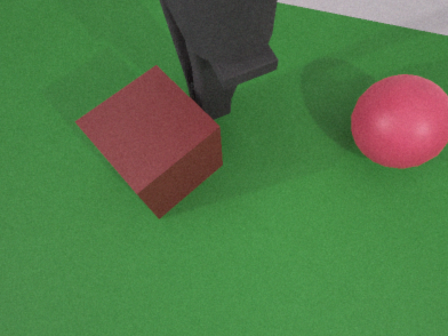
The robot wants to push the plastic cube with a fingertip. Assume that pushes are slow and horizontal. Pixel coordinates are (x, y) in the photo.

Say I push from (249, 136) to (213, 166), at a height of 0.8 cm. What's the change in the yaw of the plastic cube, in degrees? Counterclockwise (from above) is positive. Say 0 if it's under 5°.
-19
